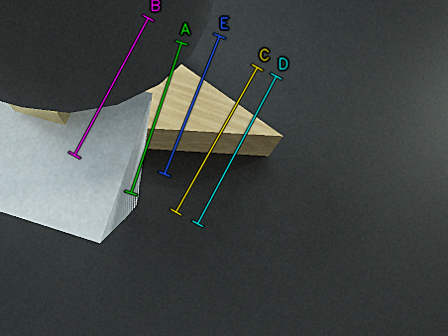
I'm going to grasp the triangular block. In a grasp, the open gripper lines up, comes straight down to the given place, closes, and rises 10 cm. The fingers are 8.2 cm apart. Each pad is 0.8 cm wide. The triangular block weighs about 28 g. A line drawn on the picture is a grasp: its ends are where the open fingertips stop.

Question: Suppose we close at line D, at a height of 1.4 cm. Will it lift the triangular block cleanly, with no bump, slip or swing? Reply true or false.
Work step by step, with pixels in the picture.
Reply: Open fingertips: (197, 223) and (276, 76)
Way in: clear.
The fingers overlap it by 1.4 cm from their tips.
Width at the pads: 1.1 cm
Once gripped, the pads press on it about 20° from head-on.
Weight: about 28 g
Center of mass: (178, 111), 3.3 cm horizontally from the middle of where it's gripped
The pads can hold that.
Answer: true
